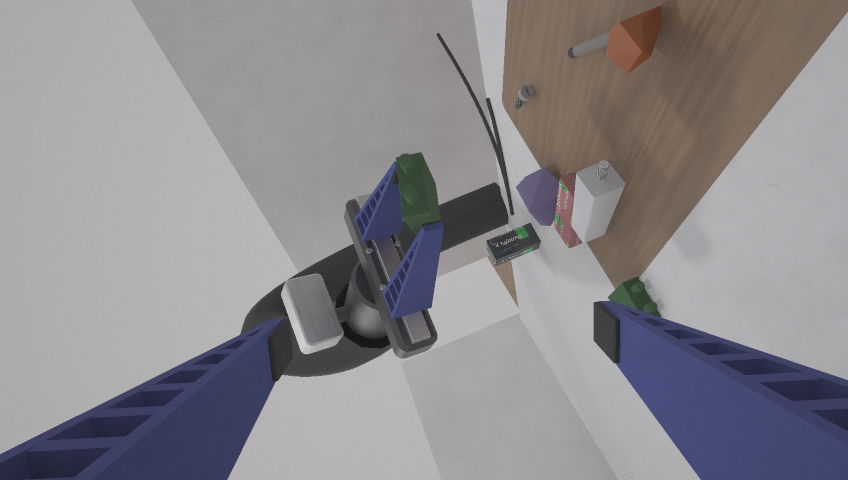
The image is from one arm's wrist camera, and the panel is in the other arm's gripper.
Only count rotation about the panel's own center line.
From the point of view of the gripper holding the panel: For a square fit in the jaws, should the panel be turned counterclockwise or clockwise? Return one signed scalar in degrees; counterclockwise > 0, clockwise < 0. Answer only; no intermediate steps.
-16
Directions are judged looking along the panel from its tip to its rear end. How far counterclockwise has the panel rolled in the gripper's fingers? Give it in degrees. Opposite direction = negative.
-16
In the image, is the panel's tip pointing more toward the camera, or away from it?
Toward
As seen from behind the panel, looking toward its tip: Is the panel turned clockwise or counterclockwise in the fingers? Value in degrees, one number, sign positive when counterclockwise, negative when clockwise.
16
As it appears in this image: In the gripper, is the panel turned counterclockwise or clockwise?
Clockwise
